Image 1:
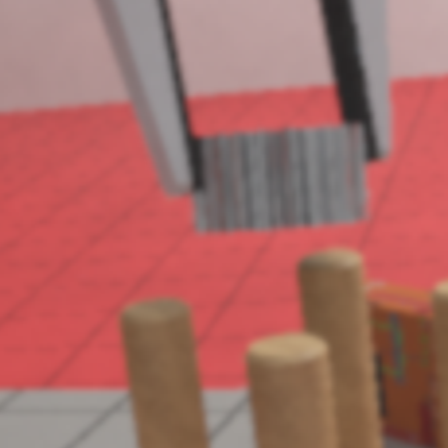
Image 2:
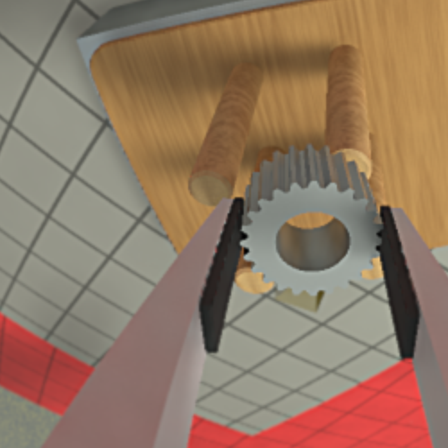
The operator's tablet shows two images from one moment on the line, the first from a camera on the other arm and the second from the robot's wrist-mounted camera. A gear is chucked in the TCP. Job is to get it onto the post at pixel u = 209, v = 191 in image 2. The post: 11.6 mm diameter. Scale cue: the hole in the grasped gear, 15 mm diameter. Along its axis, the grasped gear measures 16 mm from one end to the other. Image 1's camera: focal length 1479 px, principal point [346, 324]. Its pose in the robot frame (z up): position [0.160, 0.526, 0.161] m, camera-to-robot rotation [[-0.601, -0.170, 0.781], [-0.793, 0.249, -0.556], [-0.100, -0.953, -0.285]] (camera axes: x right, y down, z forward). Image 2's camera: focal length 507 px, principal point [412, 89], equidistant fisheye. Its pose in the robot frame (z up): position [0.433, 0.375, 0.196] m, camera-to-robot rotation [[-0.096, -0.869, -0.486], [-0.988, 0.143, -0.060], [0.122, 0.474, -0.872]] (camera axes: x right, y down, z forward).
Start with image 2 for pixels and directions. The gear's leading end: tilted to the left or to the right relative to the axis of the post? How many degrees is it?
4 degrees left
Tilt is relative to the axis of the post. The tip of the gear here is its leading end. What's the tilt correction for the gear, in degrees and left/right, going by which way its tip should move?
4° right
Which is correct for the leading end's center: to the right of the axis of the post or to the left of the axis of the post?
Right
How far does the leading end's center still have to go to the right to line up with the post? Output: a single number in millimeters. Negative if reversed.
-23.4
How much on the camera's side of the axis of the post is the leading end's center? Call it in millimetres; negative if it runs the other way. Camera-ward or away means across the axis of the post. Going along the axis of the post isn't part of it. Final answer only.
+10.1
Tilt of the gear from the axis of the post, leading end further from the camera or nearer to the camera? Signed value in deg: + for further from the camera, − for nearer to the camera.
+10
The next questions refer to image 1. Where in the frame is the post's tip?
[153, 306]
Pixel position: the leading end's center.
[282, 226]
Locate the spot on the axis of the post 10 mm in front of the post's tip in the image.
[144, 245]
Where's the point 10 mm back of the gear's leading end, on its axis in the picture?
[277, 165]
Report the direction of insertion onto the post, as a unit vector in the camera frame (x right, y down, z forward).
[0.10, 0.95, 0.28]
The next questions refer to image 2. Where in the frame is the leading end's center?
[308, 201]
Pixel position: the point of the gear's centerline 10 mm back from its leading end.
[311, 226]
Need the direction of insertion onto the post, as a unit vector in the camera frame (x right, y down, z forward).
[-0.12, -0.47, 0.87]
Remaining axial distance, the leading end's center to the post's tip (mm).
7.6 mm
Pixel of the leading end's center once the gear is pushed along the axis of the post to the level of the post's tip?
[309, 180]
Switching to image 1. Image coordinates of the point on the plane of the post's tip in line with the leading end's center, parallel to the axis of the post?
[287, 270]
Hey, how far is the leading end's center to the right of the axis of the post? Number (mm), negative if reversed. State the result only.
+22.1
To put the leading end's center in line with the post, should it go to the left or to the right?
Left
